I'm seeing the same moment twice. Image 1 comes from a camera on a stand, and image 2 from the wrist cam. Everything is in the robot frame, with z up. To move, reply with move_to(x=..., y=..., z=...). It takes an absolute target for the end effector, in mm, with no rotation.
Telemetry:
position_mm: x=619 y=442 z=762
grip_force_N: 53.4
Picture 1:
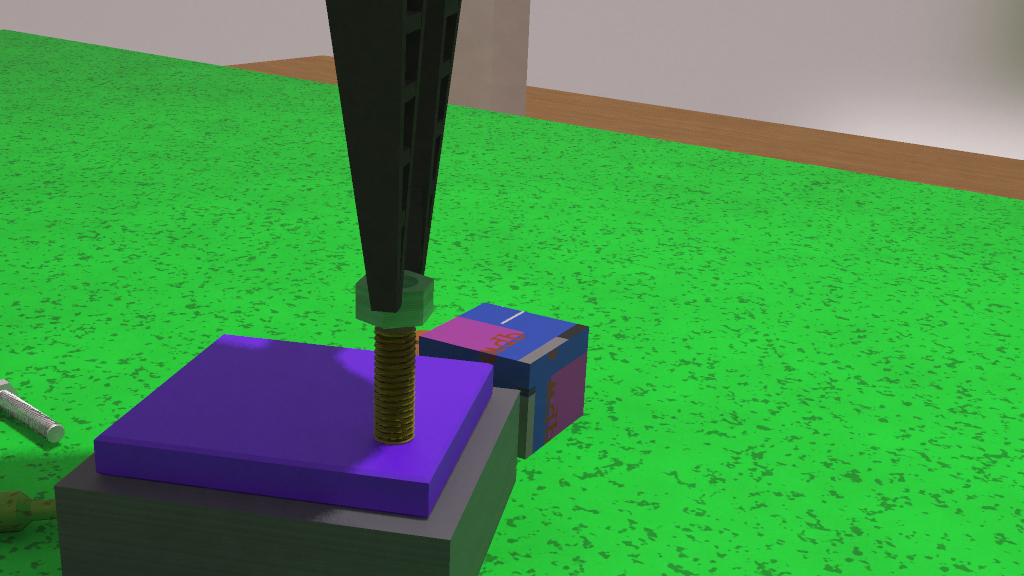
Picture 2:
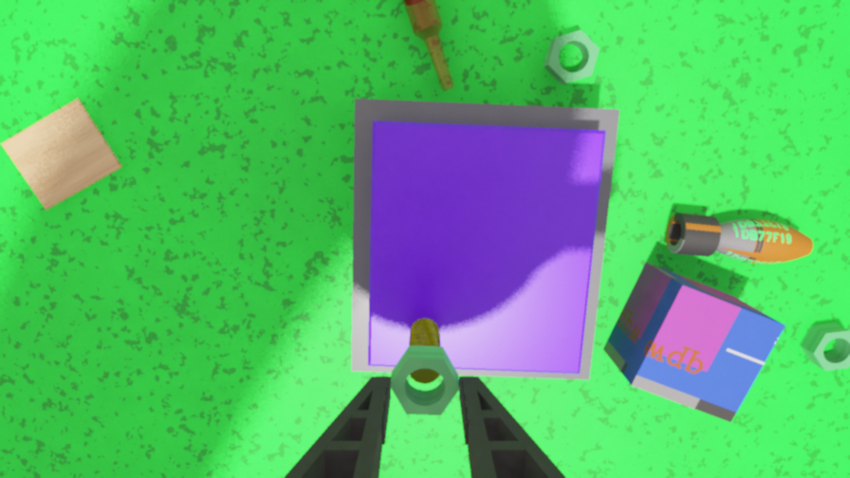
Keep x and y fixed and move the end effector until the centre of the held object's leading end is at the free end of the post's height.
move_to(x=619, y=442, z=759)
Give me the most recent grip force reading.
53.4 N
